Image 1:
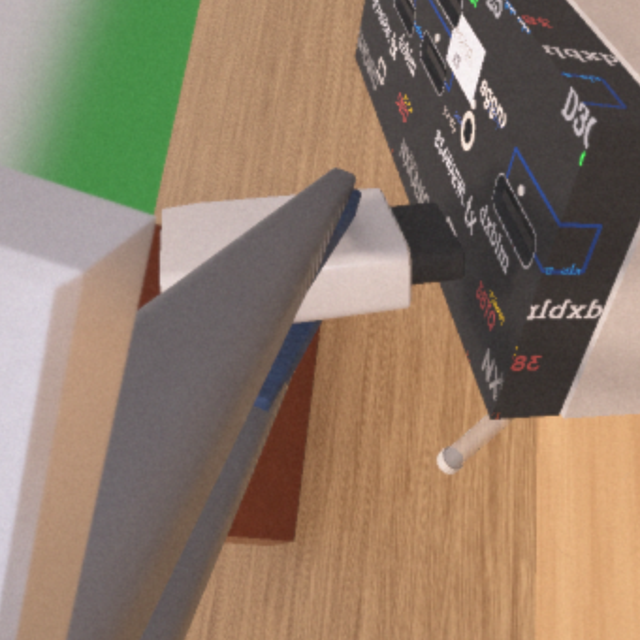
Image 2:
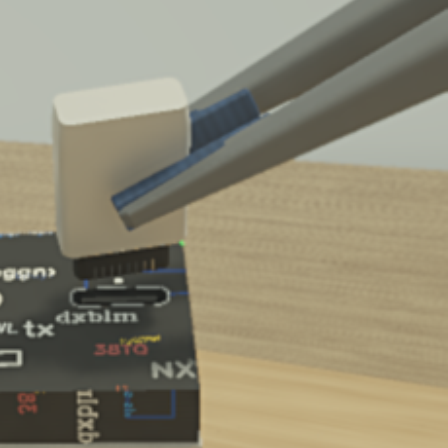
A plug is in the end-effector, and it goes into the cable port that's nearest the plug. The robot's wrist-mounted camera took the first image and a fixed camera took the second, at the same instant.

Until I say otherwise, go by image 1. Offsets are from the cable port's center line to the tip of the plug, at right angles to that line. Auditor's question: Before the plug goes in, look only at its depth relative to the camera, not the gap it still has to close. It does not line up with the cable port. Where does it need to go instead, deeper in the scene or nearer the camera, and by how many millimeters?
Nearer the camera, 2.5 mm

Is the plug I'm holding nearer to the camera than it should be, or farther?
It's farther than it should be.

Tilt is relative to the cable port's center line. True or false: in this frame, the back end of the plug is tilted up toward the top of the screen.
False

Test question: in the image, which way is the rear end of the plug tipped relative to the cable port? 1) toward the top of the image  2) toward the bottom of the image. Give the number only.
2

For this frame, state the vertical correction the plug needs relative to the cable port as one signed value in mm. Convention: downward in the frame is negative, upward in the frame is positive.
+4.3 mm

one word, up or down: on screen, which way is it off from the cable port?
down

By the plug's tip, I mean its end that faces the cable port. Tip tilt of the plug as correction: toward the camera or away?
As correction, the tip should be tilted 5° away from the camera.

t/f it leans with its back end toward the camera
false

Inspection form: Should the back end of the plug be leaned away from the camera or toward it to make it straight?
The back end should be leaned 5° toward the camera.
